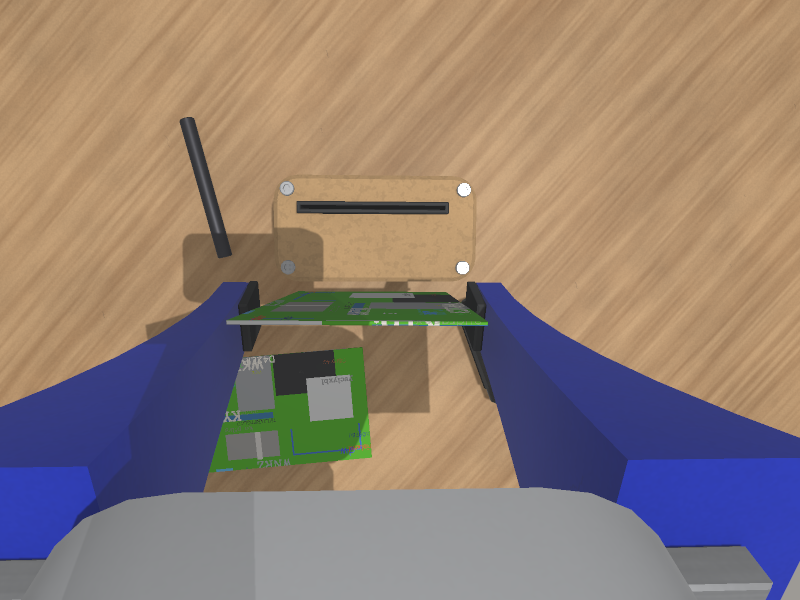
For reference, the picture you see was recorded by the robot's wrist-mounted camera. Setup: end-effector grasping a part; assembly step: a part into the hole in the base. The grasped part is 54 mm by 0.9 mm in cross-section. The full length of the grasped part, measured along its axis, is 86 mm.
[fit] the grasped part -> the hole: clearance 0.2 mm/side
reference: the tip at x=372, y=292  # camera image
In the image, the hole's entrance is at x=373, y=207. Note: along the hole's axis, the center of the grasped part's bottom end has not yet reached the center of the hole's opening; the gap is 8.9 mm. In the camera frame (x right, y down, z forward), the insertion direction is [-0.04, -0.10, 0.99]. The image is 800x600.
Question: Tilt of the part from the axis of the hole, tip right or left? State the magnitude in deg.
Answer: right, 3°
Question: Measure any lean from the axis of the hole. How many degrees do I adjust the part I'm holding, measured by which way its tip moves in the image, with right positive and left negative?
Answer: -3°
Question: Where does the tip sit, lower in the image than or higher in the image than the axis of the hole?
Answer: lower
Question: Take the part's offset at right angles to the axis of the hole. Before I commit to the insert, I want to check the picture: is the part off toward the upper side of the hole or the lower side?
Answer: It's off toward the lower side in the picture.
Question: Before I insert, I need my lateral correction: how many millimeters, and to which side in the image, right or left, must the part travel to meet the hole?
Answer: 0.6 mm, right
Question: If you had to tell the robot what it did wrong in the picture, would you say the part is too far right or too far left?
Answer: I'd say it's too far left.
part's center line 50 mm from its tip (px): x=365, y=306
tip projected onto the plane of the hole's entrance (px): x=371, y=291
